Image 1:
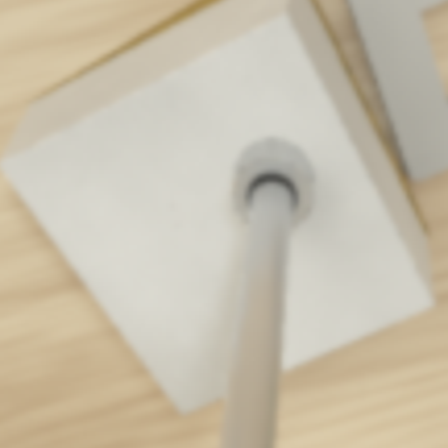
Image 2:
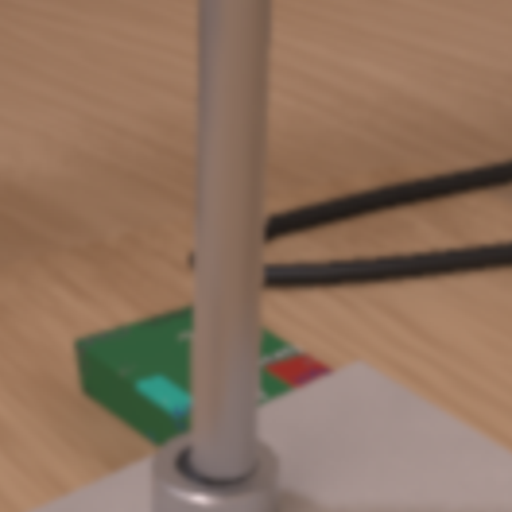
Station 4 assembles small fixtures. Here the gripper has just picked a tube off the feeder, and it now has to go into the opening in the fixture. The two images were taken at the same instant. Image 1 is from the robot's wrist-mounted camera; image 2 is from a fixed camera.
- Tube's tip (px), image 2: (224, 460)
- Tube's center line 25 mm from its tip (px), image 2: (227, 312)
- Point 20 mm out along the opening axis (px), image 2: (218, 344)
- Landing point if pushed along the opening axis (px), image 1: (272, 202)
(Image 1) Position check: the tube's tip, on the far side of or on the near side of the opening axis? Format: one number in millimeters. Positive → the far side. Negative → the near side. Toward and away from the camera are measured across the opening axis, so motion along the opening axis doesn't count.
+1
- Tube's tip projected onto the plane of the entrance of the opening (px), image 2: (224, 461)
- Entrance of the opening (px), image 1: (272, 197)
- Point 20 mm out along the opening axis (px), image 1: (267, 240)
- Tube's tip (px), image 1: (272, 202)
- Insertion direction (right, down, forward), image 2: [-0.14, 0.85, 0.51]
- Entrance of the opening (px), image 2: (216, 463)
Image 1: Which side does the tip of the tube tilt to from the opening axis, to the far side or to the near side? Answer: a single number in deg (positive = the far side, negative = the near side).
0
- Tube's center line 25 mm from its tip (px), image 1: (267, 257)
